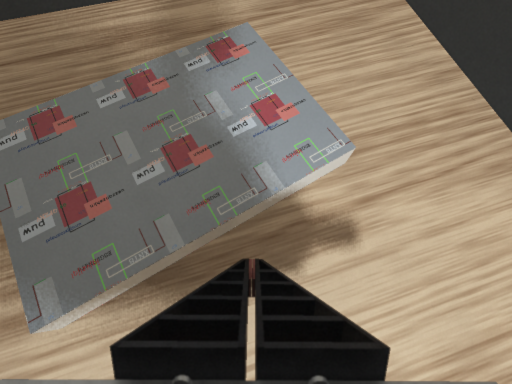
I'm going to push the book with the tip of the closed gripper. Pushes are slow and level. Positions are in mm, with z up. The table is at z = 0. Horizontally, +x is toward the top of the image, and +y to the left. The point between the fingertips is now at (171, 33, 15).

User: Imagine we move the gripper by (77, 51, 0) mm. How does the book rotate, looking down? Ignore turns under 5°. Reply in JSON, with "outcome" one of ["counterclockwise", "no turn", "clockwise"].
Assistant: {"outcome": "no turn"}

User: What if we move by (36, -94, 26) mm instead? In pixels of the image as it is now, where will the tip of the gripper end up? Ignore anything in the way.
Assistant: (443, 186)

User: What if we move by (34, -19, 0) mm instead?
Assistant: (284, 205)
